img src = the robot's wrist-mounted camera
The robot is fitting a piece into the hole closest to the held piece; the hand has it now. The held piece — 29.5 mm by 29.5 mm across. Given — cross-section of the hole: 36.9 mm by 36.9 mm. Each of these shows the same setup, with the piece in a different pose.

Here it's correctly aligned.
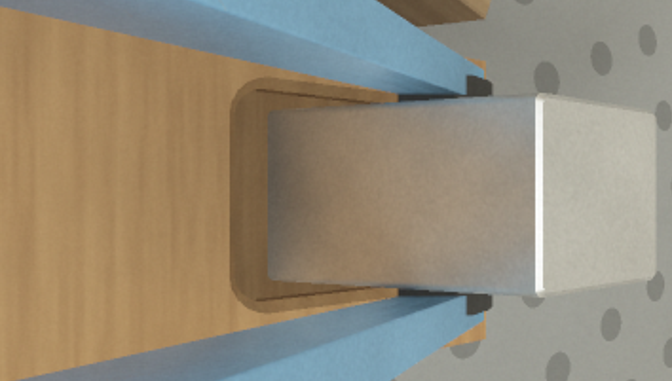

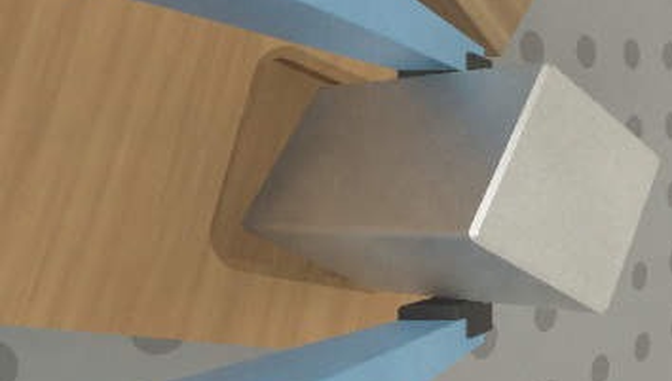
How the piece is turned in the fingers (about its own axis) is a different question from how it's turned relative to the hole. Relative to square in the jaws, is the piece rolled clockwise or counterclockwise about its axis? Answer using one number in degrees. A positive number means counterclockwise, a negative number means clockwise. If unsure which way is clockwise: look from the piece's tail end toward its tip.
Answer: -28
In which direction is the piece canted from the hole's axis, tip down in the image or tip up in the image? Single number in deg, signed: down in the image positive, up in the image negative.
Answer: 2
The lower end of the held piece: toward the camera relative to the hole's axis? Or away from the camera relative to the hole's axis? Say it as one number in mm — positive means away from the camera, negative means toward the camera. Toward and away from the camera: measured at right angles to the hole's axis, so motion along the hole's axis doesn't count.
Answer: 1
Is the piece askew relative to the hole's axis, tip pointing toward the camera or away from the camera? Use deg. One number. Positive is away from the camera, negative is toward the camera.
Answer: 10

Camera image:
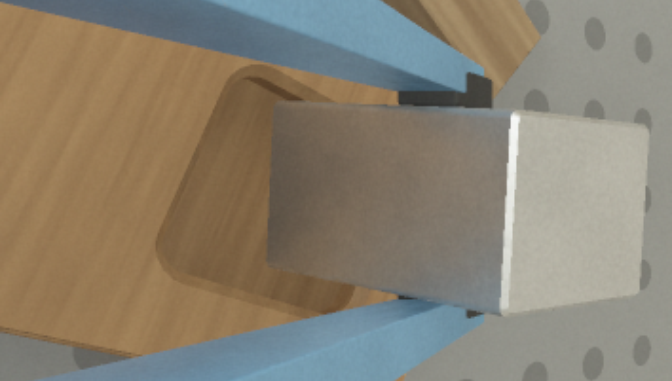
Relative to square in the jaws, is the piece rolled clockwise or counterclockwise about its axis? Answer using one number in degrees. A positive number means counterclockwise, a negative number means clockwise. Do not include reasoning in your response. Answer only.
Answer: 0
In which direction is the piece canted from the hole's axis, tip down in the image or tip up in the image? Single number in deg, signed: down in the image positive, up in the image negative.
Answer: -4
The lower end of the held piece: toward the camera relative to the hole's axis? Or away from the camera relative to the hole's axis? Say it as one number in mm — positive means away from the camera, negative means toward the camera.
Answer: 5
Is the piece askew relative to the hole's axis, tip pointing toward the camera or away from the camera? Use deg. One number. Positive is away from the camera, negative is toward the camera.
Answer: 5
